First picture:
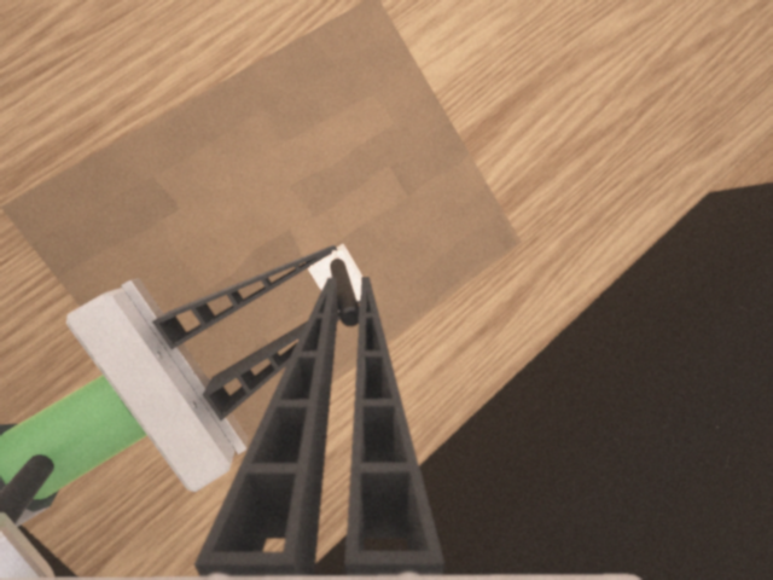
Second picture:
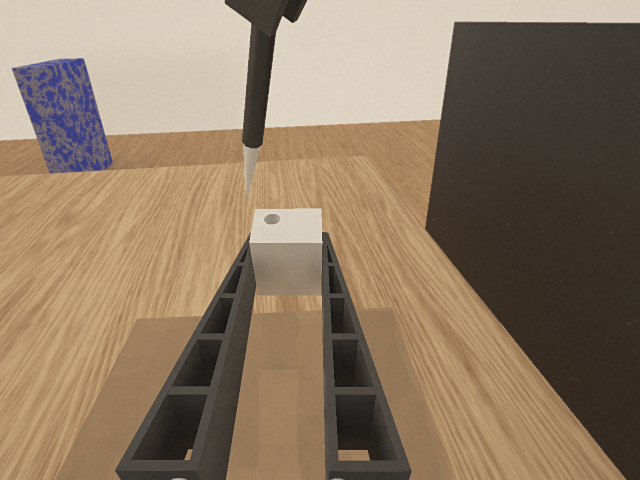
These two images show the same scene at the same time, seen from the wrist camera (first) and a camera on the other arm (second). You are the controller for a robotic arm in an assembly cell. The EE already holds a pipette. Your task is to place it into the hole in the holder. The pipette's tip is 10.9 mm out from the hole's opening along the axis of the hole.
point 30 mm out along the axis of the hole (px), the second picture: [266, 162]
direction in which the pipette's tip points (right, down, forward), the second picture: [-0.19, 0.73, 0.66]
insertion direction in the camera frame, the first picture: [-0.04, -0.17, 0.98]
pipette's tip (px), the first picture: [333, 251]
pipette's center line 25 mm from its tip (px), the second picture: [252, 144]
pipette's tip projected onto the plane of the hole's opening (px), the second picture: [249, 213]
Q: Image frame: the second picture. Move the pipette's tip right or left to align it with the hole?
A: right
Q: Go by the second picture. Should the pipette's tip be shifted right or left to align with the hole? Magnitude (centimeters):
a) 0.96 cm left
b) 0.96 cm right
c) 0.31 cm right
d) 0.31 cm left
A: b
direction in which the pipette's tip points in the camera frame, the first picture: [-0.16, -0.33, 0.93]
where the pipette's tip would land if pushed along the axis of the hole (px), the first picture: [334, 249]
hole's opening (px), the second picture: [272, 219]
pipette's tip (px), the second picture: [247, 194]
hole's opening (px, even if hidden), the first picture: [337, 268]
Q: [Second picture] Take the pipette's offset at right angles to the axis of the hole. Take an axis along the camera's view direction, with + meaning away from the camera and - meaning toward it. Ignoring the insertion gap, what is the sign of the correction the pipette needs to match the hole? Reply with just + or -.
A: -
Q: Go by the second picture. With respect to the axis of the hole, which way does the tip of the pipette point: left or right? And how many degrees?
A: 11° left
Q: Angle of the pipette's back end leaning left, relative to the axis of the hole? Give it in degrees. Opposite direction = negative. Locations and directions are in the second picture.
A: -11
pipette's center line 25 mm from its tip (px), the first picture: [337, 265]
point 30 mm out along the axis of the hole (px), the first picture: [335, 277]
